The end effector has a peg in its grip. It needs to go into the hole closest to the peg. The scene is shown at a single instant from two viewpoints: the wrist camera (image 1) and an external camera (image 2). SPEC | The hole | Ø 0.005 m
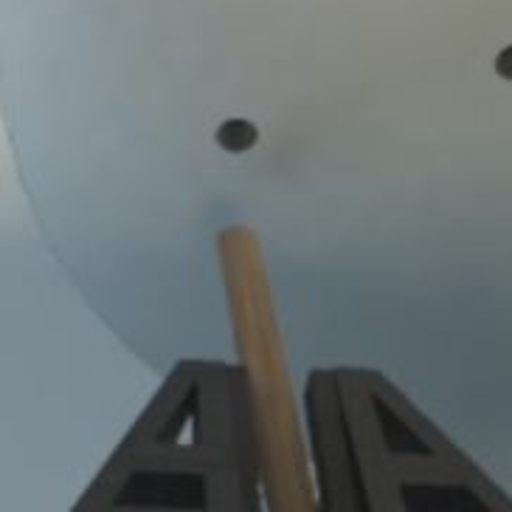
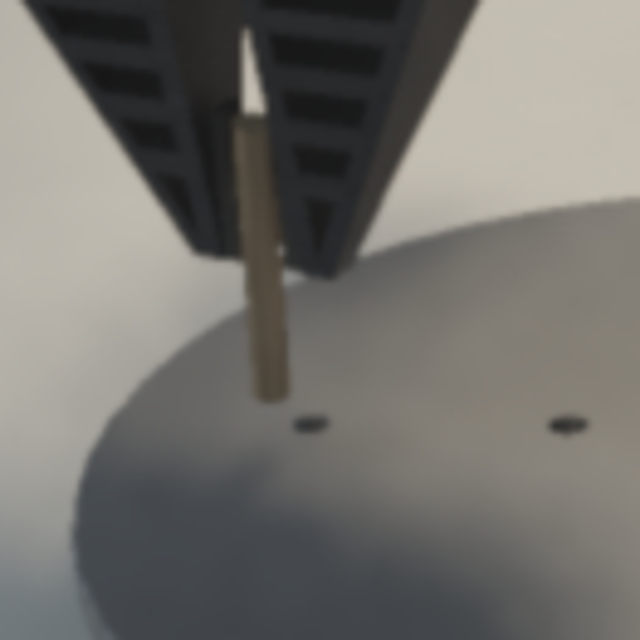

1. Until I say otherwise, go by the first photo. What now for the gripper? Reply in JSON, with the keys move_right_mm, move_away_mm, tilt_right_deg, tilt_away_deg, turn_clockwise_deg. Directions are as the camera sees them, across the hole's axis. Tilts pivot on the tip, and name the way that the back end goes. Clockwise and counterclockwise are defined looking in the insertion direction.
{"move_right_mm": 1.5, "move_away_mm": -8.4, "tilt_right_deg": -5, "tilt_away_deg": -7, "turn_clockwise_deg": 0}

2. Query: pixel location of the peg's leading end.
[235, 239]

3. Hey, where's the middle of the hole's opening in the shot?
[236, 135]

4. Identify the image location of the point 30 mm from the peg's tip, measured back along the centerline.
[287, 486]

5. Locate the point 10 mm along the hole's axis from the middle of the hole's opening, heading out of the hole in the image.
[243, 191]

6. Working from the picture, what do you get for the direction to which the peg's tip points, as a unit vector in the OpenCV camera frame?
[-0.09, -0.67, 0.74]

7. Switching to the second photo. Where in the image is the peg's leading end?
[271, 392]

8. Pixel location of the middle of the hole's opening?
[311, 424]

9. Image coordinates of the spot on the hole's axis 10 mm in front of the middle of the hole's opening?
[304, 352]

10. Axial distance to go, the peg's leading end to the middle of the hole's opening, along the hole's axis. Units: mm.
8.4 mm

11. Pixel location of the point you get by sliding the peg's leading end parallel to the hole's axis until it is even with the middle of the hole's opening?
[277, 453]

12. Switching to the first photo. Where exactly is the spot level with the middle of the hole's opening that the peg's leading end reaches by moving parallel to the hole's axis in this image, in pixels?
[230, 191]
